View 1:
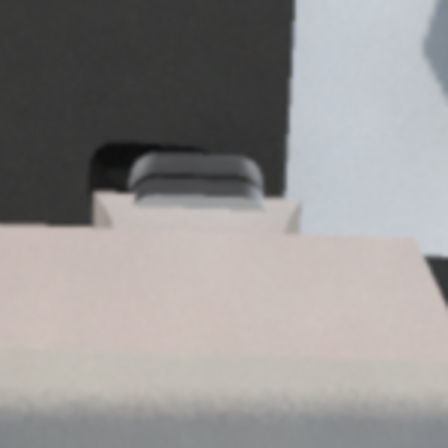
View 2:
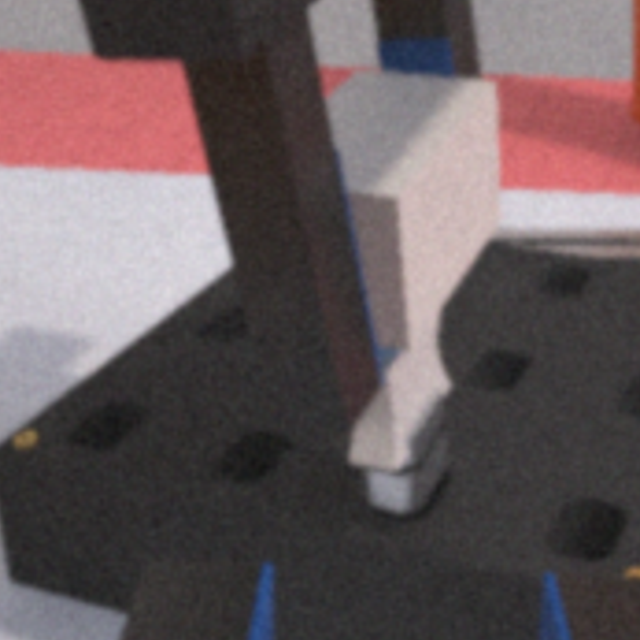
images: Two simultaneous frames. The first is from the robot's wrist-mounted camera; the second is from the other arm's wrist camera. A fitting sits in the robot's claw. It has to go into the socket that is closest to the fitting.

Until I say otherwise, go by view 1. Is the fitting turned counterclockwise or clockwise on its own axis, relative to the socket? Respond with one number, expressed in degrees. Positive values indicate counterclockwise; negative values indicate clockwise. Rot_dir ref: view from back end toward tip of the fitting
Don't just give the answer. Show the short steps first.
Across its tip, its midline runs from [133, 189] to [257, 193]
Matched to the socket, that would run from [133, 189] to [257, 193]
So it's rolled about 0°
So: 0
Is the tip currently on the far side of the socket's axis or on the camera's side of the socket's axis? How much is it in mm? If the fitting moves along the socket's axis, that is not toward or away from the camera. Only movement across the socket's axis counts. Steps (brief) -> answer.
View 1: tip at [195, 191], socket at [153, 184]
View 2: tip at [406, 480], socket at [411, 490]
Let g be the gap along the axis, d the offset away from view 1's camera, and s the offset to the right in view 1
s ≈ 5.6 mm
In view 1 it looks -1.3 mm out along the axis: 0.37 g + 0.93 d - 0.04 s = -1.3
In view 2 it looks 1.7 mm out along the axis: 0.84 g + 0.36 d - 0.42 s = 1.7
Solving: g = 6.4 mm, d = -3.7 mm
So: 3.7 mm to the camera's side
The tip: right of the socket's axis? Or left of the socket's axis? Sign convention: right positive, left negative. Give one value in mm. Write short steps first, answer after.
Tip at [195, 191], socket at [153, 184]
Gap along the axis ≈ 6.5 mm
Pushed straight in, it lands at [200, 174]
Its miss has a component of 41.0 px right
Scale that way ≈ 7.37 px/mm
Offset = 41.0 / 7.37 = 5.6 mm
So: +5.6
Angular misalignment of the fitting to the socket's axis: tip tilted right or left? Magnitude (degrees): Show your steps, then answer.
Tip at [195, 191]
50 mm back along its center line: [202, 386]
If it were straight, that would be at [134, 381]
The difference has a component of 65.3 px right
At about 10.92 px/mm, that's 65.3 / 10.92 = 6.0 mm
Its back end leans asin(6.0 / 50) = 7° that way, so its tip points left
So: 7 degrees left
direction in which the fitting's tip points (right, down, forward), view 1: [0.00, -0.19, 0.98]
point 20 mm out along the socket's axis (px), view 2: [409, 393]
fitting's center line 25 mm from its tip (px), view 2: [396, 361]
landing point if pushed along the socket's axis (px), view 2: [407, 511]
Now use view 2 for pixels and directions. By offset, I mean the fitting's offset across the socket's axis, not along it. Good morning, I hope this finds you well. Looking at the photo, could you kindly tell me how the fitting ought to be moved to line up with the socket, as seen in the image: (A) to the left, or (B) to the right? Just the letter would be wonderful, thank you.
B
